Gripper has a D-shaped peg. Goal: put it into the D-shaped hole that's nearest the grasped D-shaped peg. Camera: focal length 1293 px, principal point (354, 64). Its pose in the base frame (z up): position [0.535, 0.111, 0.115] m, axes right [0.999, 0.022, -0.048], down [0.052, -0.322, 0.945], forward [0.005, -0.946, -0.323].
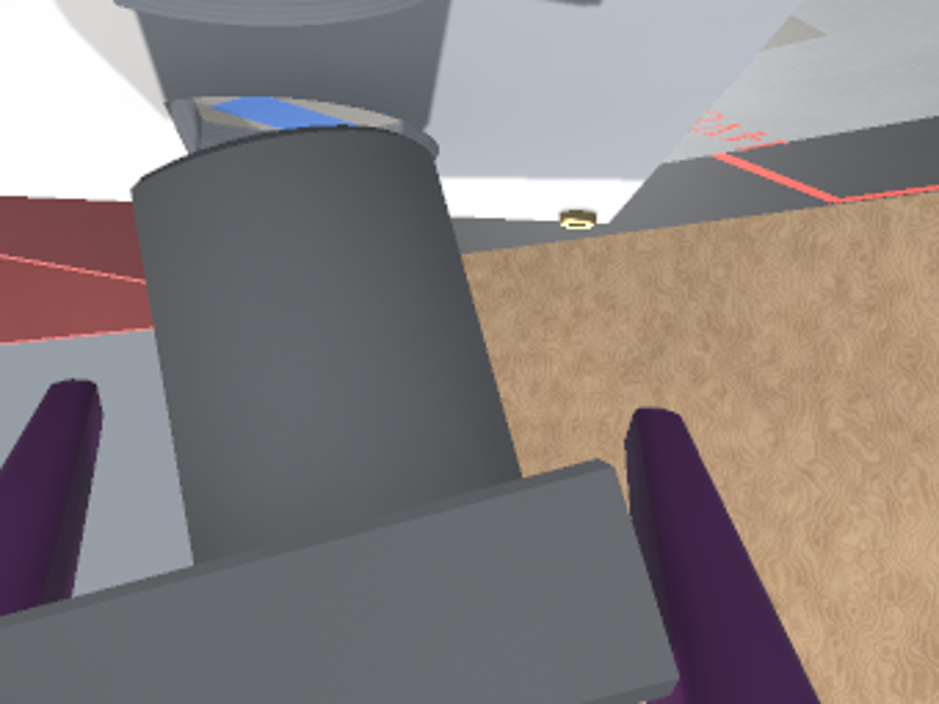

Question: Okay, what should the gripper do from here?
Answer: Swing the D-shaped peg's rear end 15° left and 8° away from the camera, pivoting on its leading end. Turn it 9° clockwise, as seen from its rear end. Shift the D-shaped peg 0.7 mm right and 7.2 mm away from the camera. Then guide it straight in.
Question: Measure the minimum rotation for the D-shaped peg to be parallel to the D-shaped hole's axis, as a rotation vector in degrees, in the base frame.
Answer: [7, -16, 0]
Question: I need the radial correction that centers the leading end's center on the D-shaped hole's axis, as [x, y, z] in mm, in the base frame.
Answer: [0.3, -7.2, 0.0]
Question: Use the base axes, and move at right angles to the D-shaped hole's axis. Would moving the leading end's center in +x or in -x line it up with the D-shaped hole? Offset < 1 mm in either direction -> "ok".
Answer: ok
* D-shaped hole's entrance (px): (276, 145)
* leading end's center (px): (266, 194)
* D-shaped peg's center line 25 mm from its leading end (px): (314, 420)
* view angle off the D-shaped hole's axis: 75°
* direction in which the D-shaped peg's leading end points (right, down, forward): [-0.23, -0.88, 0.41]
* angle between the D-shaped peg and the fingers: 26°
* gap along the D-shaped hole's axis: 7.6 mm
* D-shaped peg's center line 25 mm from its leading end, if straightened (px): (249, 430)
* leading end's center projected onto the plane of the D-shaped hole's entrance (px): (270, 128)
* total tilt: 17°
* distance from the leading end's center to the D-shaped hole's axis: 7.2 mm
